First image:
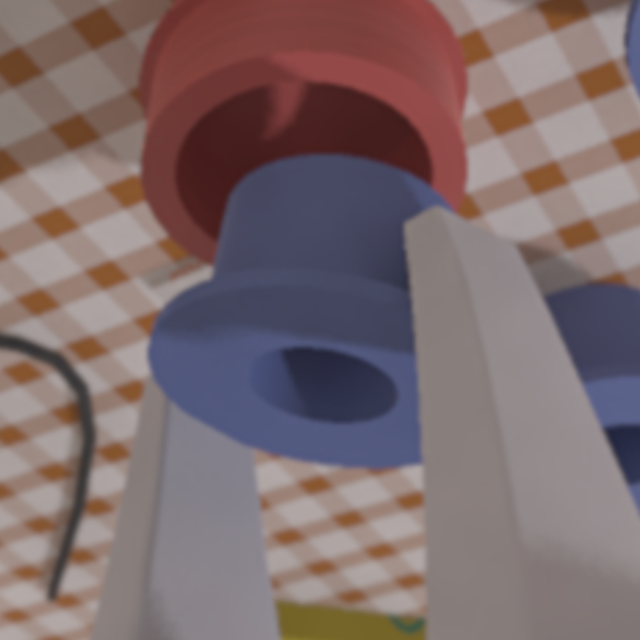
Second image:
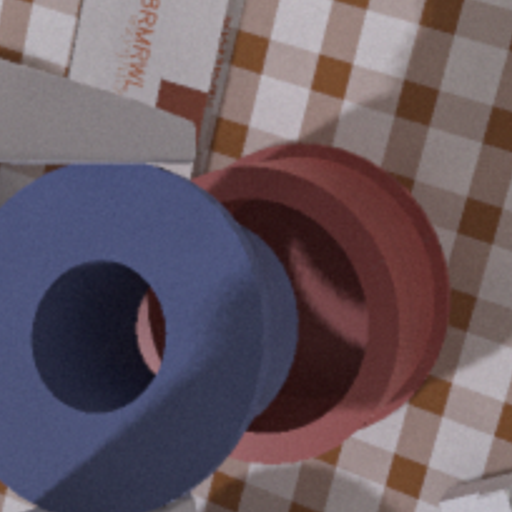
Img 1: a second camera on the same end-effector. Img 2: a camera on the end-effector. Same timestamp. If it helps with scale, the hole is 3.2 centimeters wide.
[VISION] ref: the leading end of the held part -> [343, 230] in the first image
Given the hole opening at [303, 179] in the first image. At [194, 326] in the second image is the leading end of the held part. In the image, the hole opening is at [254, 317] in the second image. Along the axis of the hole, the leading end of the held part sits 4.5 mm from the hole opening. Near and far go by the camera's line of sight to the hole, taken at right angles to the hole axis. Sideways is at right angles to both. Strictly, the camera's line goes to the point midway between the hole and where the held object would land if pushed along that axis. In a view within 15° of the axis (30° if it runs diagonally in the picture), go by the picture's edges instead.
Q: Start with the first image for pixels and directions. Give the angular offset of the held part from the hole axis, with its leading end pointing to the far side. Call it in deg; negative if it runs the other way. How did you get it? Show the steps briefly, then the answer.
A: If it were straight, the held part would be seen about 48° from end-on
It's seen about 55° from end-on
Its rear end leans 55 - 48 = 7° to the far side, so its leading end points to the near side
Final answer: -7
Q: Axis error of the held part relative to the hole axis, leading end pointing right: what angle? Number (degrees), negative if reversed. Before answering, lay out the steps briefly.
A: Leading end at [343, 230]
20 mm back along its center line: [322, 383]
If it were straight, that would be at [349, 371]
The difference has a component of 27.2 px left
At about 9.24 px/mm, that's 27.2 / 9.24 = 2.9 mm
Its rear end leans asin(2.9 / 20) = 8° that way, so its leading end points right
Final answer: 8
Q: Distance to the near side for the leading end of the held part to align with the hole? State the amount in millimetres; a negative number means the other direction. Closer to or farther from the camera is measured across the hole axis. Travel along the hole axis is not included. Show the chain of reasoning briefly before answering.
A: The first image: leading end at [343, 230], hole at [303, 179]
The second image: leading end at [194, 326], hole at [254, 317]
Let g be the gap along the axis, d the offset away from the first image's camera, and s the offset to the right in the first image
s ≈ 4.7 mm
In the first image it looks 6.1 mm out along the axis: 0.71 g + 0.71 d - 0.02 s = 6.1
In the second image it looks -2.6 mm across the axis (down is positive): -0.95 d + 0.31 s = -2.6
Solving: g = 4.5 mm, d = 4.3 mm
Final answer: 4.3
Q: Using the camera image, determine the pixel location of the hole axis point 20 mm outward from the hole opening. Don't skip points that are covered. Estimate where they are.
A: [304, 312]
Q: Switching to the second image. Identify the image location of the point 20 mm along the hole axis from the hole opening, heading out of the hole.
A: [171, 359]
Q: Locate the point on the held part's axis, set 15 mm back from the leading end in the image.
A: [126, 333]
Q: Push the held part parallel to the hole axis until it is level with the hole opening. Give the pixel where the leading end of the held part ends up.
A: [211, 317]
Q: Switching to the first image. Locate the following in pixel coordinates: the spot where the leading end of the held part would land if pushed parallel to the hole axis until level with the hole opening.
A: [341, 203]
